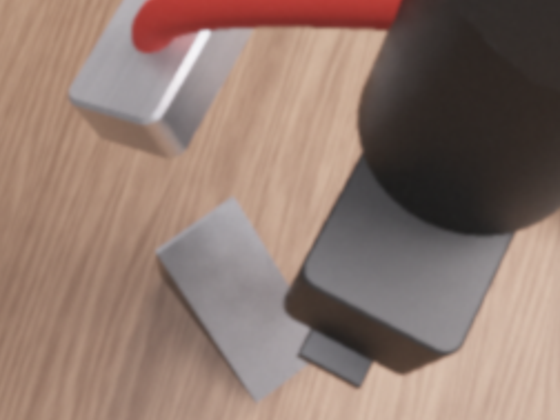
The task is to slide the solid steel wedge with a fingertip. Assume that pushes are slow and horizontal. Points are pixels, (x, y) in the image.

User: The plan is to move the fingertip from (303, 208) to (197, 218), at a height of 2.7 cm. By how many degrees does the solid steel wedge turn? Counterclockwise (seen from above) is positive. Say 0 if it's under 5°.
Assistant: 29
